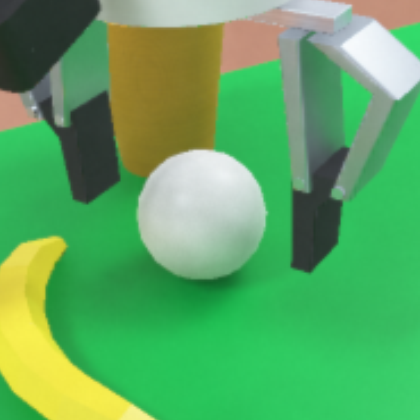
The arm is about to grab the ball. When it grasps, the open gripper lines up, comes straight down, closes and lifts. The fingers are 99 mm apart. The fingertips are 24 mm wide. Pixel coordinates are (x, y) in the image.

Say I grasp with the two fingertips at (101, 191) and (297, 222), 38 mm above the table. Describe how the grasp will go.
It's held firmly, and lifts cleanly.
